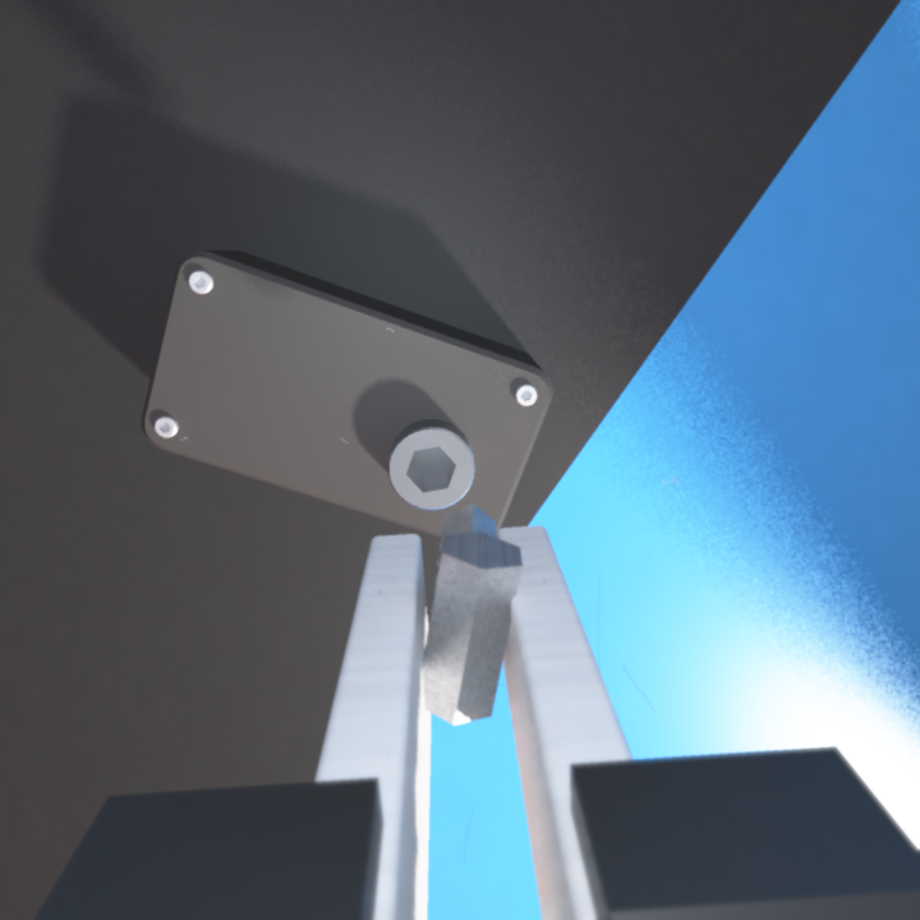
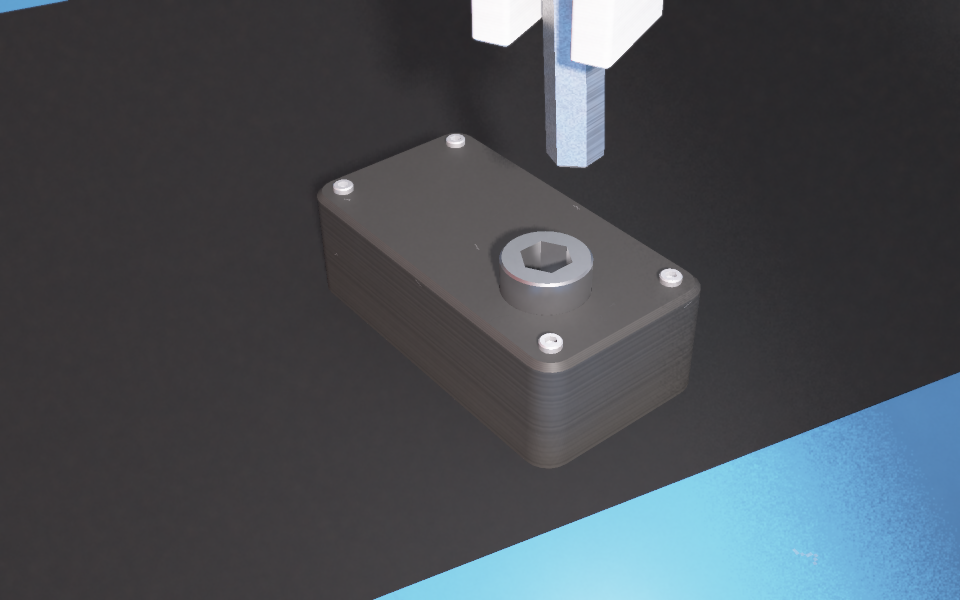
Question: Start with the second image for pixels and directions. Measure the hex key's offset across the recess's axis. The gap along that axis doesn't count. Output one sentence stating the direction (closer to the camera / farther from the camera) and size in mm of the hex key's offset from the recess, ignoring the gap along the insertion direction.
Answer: The hex key is 5.1 mm closer to the camera.
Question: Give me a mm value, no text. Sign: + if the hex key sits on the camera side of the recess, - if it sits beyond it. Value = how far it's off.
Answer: 5.1
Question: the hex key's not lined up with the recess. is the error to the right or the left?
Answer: to the right
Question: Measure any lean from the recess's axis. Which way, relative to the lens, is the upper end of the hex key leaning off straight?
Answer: Away from the lens
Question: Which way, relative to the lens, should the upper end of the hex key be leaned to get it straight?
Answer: Toward the lens
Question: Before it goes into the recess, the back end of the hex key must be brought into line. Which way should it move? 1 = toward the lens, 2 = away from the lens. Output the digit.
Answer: 1
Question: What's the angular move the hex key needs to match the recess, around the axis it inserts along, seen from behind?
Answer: 10 degrees clockwise
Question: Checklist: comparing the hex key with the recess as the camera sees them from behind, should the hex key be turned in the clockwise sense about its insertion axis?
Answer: Yes
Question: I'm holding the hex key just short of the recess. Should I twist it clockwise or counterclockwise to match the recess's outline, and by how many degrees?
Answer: Clockwise, 10 degrees.
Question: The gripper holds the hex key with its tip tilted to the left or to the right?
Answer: The tip is tilted to the right.
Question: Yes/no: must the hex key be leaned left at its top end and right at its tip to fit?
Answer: no
